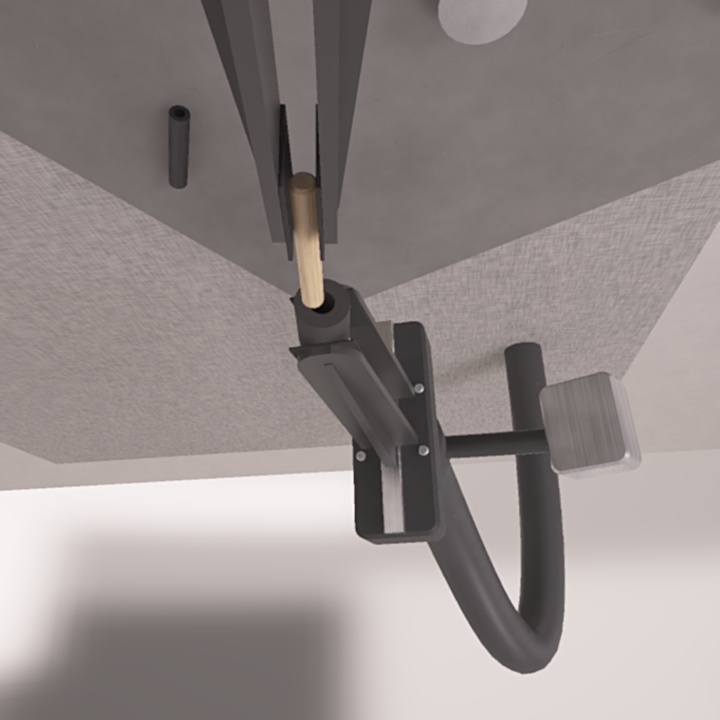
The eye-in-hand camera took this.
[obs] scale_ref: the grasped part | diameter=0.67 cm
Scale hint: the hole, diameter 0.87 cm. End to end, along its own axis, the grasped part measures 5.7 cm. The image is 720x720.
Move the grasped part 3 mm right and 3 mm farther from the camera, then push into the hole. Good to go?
Yes. It's already straight, so go ahead.
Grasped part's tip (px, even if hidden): (312, 299)
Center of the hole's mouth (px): (322, 302)
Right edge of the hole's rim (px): (335, 301)
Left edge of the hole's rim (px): (309, 303)
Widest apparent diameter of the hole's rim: 26 px
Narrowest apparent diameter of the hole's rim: 23 px
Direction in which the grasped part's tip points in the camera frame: [-0.03, 0.39, 0.92]
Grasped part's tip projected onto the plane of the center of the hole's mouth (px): (313, 311)
